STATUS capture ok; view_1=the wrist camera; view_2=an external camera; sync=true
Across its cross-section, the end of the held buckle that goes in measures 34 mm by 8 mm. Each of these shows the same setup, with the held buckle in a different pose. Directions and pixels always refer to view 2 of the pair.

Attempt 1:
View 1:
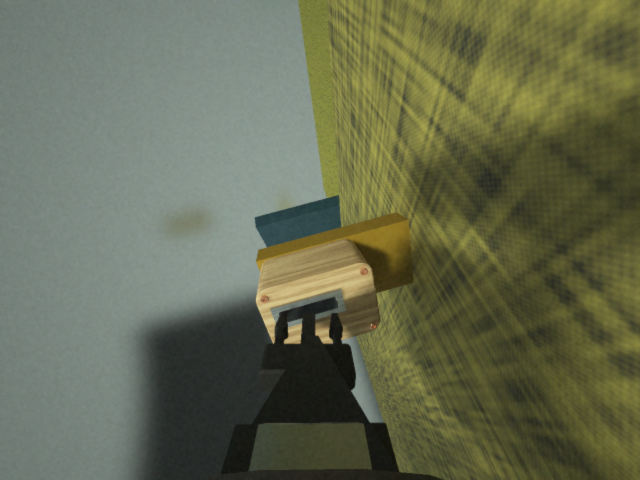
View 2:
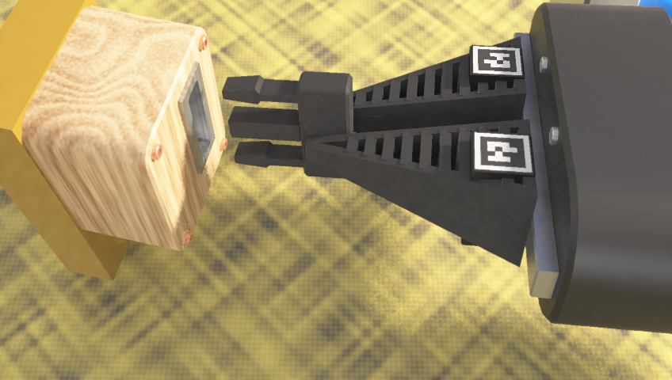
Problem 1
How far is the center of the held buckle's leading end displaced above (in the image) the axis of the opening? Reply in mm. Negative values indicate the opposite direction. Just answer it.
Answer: +2
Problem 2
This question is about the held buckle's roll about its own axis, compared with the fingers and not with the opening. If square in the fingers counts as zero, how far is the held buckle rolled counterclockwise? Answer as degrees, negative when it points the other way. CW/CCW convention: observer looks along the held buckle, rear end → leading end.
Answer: 0.0
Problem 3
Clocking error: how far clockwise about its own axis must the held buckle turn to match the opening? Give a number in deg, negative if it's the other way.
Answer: -14.6
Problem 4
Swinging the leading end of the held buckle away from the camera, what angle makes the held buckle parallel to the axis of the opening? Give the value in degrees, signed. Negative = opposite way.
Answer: -1.8
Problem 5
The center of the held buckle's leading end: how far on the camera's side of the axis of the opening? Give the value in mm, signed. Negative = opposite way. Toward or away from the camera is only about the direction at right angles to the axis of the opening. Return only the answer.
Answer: -1
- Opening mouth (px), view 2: (200, 121)

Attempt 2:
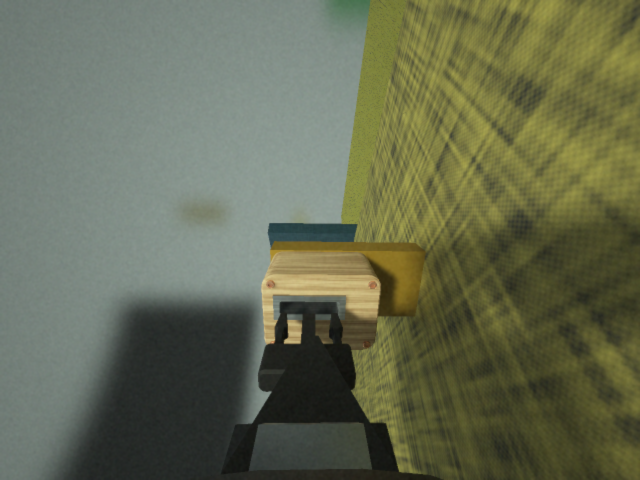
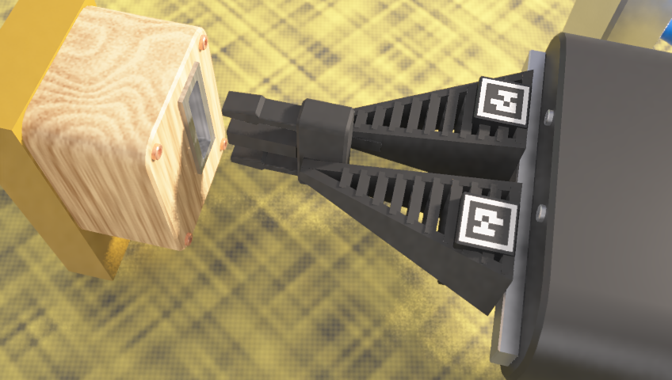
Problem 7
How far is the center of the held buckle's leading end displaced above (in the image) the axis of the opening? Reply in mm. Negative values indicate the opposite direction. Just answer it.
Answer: 0
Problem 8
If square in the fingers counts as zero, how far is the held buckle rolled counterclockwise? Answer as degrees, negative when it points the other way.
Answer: 0.0
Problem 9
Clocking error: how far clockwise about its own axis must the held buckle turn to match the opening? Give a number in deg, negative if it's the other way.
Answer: 0.0
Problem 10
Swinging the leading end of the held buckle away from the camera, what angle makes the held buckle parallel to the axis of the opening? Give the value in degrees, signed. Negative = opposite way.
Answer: 0.0
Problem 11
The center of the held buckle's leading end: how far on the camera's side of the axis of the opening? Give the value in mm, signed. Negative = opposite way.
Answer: 0
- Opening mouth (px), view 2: (200, 121)

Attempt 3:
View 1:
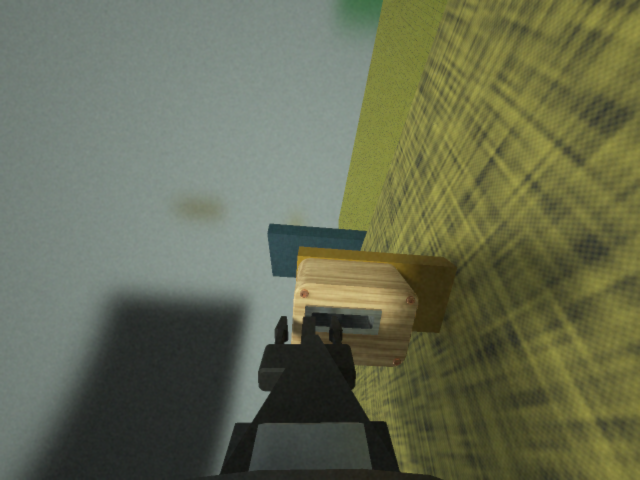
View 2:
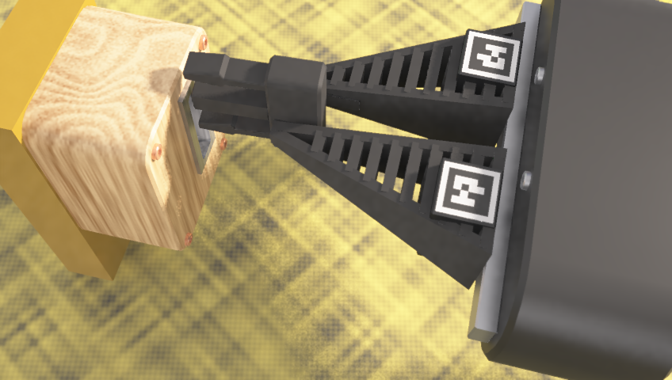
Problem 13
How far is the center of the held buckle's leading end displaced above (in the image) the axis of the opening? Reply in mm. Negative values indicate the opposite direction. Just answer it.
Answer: +9
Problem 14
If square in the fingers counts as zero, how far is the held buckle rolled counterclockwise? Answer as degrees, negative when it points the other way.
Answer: 0.0
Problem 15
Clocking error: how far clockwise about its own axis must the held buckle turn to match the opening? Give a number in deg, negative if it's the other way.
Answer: +3.8
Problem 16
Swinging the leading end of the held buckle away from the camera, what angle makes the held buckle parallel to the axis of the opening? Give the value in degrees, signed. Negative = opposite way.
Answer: +1.6
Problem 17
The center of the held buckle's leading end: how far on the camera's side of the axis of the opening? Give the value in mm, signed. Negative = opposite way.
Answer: +16
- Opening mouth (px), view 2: (200, 121)
